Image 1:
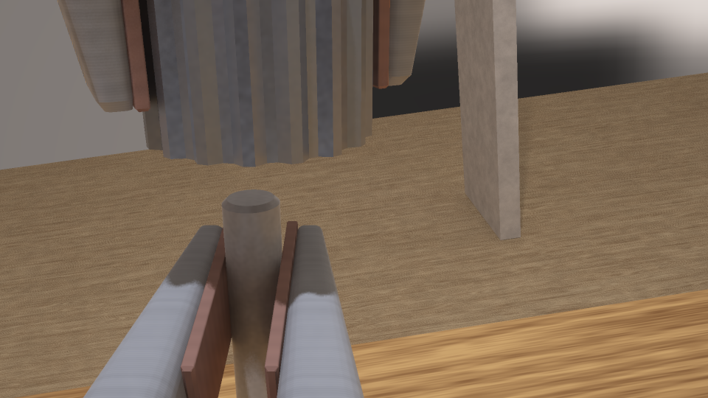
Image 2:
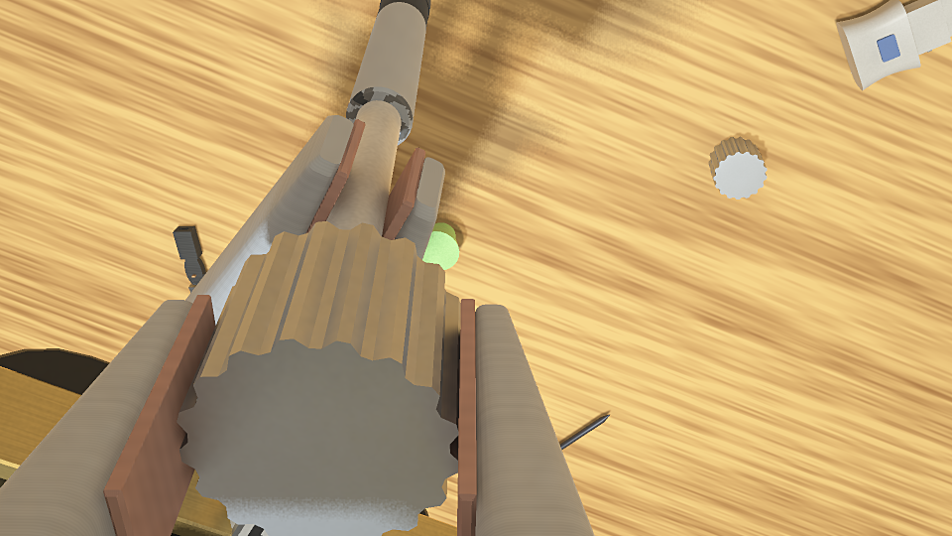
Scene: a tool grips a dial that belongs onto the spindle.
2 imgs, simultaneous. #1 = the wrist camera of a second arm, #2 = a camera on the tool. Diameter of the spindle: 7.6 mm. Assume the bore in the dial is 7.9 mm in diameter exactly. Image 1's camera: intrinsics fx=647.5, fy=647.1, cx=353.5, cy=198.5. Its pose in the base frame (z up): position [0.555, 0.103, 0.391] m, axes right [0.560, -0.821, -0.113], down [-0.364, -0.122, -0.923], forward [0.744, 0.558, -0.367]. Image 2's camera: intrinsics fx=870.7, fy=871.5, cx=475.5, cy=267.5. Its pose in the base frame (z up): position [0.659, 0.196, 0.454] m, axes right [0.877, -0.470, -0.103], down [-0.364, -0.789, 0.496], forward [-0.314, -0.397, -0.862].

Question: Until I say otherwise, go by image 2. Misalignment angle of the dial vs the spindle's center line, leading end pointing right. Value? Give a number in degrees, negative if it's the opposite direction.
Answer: 0
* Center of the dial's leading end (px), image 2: (346, 322)
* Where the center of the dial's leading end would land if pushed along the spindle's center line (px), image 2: (355, 280)
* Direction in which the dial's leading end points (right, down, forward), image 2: [-0.01, -0.53, 0.85]

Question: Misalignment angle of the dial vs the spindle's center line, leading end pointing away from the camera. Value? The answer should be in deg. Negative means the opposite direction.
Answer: 0
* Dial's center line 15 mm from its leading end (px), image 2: (329, 407)
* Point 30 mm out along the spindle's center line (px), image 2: (308, 427)

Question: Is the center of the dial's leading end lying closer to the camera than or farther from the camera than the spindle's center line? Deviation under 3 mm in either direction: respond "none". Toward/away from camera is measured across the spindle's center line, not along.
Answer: none
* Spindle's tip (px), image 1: (250, 197)
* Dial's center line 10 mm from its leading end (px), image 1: (256, 50)
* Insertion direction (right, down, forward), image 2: [-0.01, -0.53, 0.85]
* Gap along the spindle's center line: 9.2 mm
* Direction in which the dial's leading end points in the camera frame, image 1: [0.00, 0.94, 0.35]
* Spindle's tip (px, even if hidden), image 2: (346, 263)
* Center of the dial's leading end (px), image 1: (260, 132)
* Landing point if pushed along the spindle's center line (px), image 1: (264, 202)
